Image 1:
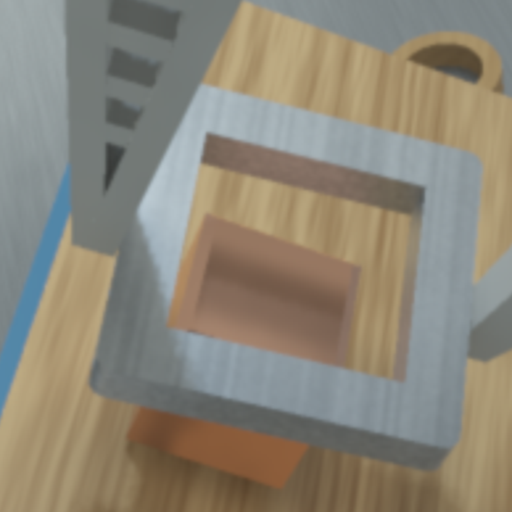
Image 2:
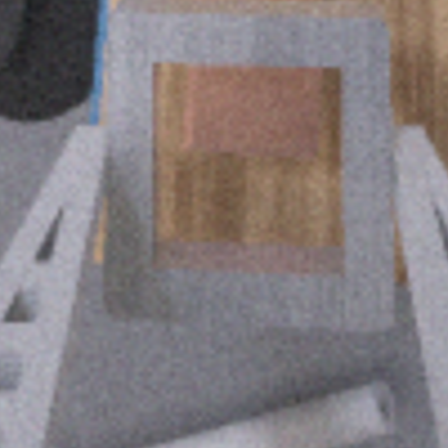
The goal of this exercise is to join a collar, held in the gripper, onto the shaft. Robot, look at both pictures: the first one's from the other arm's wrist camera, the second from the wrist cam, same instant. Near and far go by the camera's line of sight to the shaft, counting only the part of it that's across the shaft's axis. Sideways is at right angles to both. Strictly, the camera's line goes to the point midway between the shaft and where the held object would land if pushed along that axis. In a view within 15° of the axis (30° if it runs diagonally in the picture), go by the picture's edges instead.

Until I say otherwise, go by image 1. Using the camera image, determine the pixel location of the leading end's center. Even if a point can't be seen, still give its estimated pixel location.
(289, 282)
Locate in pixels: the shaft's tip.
(274, 295)
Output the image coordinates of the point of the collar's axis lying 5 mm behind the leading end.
(300, 257)
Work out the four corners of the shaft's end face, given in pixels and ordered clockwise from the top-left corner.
(218, 217), (352, 264), (332, 376), (189, 329)
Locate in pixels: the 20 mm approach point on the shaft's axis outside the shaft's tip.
(332, 185)
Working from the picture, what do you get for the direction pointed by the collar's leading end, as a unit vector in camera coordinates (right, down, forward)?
[-0.23, 0.54, 0.81]
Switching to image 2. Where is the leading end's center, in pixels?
(250, 143)
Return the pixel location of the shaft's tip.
(254, 82)
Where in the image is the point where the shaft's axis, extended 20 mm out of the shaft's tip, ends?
(255, 136)
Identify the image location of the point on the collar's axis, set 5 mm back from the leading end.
(247, 163)
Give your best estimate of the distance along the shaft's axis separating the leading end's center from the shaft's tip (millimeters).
8.7 mm
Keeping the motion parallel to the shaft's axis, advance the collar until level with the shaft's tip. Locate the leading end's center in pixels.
(250, 119)
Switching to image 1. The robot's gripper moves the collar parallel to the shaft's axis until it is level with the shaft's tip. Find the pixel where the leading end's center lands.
(264, 327)
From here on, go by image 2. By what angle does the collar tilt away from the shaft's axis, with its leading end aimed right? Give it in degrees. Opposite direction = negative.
4
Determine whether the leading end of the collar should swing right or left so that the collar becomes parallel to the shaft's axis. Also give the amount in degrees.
left, 4°
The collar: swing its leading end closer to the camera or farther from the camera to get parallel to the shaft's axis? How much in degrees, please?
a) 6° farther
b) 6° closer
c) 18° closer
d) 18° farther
a
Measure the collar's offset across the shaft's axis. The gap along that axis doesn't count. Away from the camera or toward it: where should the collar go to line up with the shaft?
Toward it
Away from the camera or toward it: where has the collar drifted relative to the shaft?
Away from it
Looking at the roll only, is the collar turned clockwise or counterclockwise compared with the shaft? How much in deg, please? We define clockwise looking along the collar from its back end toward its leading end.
counterclockwise, 4°
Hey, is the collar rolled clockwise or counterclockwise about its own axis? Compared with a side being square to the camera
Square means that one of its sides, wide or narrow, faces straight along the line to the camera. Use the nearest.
counterclockwise
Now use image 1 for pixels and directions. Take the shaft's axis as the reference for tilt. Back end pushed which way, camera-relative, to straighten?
Away from the camera.
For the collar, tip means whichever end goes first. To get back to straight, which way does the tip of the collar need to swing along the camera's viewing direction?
Toward the camera
